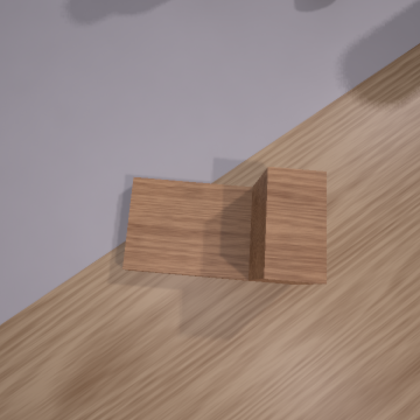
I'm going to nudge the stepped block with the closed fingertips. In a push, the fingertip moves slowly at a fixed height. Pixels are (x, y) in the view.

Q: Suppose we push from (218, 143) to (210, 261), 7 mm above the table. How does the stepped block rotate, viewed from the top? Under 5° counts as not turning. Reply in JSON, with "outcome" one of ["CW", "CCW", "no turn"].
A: {"outcome": "CCW"}
